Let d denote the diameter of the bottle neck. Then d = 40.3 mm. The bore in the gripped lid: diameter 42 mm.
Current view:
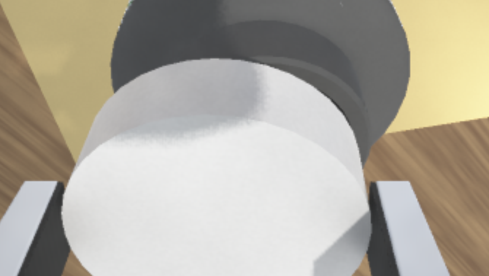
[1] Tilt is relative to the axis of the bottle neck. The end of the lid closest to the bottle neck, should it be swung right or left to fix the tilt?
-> It should be swung left.

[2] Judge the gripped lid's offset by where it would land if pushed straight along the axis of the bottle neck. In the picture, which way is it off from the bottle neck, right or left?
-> left

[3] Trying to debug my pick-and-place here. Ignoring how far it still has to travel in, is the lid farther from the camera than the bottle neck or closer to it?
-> Closer

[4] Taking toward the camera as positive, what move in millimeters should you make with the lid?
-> -2 mm

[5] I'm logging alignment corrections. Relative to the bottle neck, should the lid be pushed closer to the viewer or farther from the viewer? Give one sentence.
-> It should be pushed farther from the viewer.
